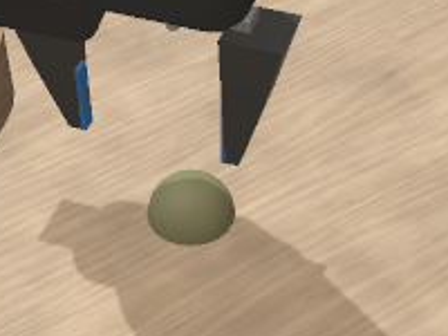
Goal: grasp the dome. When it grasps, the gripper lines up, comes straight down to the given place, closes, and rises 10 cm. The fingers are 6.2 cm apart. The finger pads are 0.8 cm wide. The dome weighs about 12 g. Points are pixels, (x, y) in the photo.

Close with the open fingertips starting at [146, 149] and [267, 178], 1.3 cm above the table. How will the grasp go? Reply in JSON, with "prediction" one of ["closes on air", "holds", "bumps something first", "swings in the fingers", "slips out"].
{"prediction": "closes on air"}
